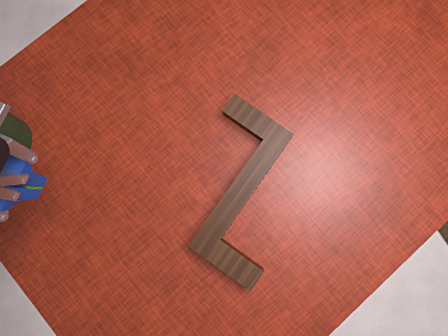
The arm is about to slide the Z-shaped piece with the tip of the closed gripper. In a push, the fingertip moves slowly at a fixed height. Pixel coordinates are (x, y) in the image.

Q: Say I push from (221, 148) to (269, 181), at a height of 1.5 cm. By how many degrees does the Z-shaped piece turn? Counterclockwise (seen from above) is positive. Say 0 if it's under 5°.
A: -24
